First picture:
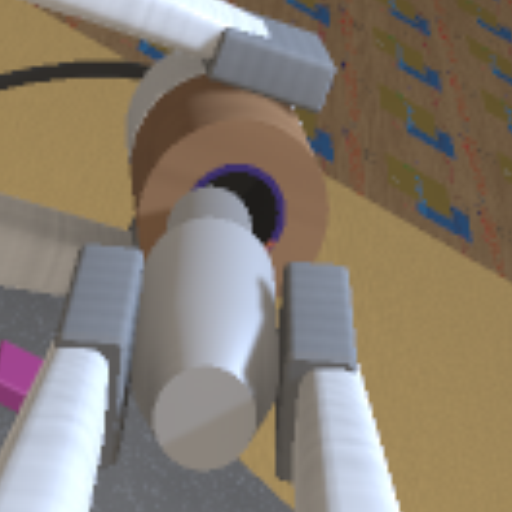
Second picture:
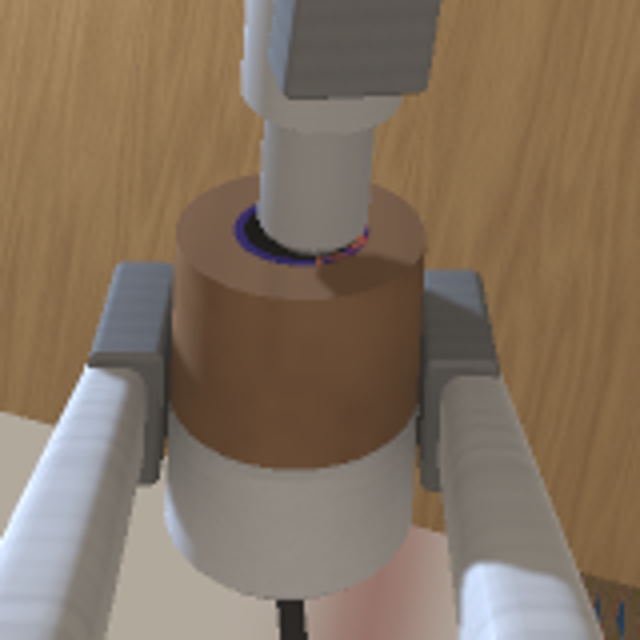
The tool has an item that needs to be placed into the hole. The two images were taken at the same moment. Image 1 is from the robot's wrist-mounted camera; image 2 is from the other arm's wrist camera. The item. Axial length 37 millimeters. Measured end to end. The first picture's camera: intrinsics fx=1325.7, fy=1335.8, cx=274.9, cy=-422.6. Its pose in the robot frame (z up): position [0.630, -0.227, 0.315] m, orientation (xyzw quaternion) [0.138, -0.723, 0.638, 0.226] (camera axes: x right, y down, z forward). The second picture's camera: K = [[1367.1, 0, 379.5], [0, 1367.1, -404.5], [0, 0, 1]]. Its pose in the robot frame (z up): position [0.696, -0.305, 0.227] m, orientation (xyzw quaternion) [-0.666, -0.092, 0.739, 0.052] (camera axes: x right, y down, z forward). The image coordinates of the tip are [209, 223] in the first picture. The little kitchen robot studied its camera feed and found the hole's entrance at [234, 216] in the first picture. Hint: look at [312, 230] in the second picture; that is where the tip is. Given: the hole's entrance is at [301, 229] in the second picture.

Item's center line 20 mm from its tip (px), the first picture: [207, 315]
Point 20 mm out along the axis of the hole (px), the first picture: [259, 309]
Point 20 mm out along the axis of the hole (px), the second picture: [310, 18]
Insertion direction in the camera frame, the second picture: [-0.05, 1.00, 0.05]
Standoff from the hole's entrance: 2 mm
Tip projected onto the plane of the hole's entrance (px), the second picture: [311, 246]
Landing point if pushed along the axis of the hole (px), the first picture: [207, 216]

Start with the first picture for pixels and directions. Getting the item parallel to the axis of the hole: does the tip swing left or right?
Left

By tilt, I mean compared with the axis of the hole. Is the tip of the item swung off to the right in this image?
Yes.

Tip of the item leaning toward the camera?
No

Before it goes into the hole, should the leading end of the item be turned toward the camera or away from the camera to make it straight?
toward

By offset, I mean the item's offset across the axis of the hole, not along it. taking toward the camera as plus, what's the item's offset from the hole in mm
+1 mm

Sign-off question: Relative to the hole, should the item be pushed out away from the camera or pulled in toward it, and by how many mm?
Out away from the camera, 1 mm
